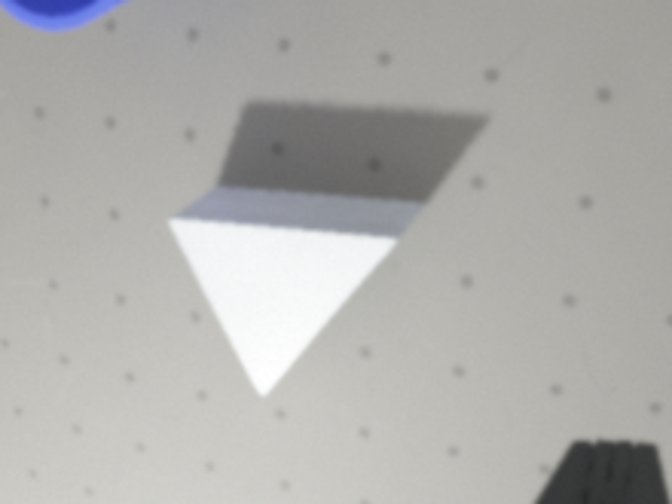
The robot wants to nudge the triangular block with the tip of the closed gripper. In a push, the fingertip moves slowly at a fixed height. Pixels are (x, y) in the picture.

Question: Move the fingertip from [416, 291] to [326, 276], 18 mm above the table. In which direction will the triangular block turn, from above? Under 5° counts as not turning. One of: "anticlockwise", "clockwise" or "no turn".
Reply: anticlockwise
